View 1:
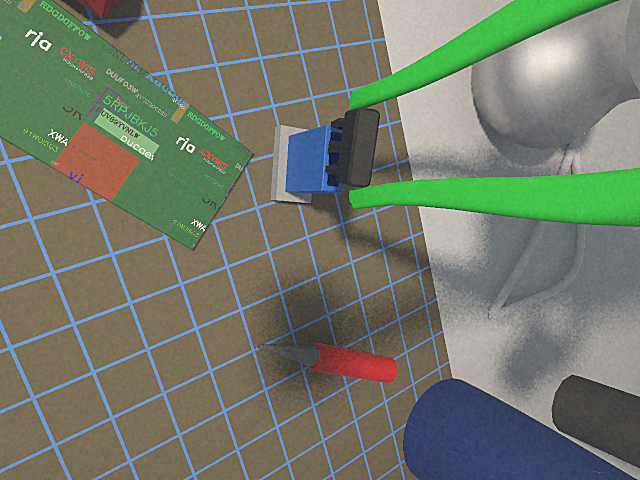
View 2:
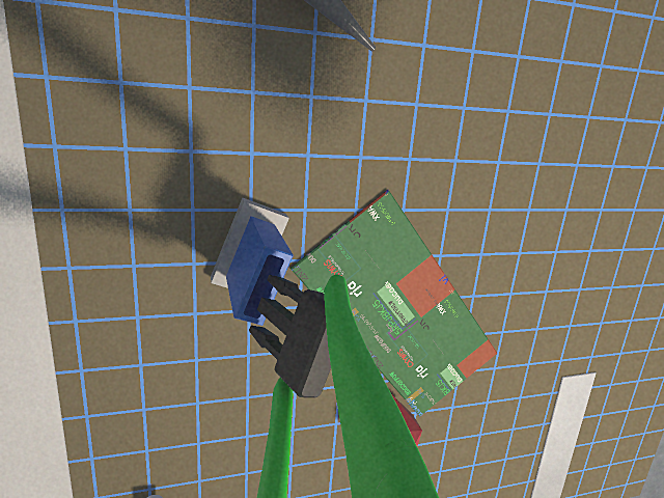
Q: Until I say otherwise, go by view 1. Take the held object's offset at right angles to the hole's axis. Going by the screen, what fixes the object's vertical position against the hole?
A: Bring it lower
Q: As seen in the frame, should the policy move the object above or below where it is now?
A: Below
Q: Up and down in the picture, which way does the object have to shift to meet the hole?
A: Down
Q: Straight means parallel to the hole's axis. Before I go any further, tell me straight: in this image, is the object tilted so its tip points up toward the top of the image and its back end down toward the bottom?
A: Yes
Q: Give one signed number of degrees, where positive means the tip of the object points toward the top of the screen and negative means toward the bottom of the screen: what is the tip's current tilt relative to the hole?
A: 4
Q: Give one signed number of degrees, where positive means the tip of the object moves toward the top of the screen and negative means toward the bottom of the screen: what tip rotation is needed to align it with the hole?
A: -4
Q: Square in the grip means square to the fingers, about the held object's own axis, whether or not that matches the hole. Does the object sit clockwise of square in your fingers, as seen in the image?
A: Yes
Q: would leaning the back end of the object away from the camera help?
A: yes
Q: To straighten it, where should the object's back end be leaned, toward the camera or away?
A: It should be leaned away from the camera.
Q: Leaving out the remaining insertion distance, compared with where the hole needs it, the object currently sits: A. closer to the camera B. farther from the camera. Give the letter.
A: A
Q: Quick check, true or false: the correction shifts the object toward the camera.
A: False
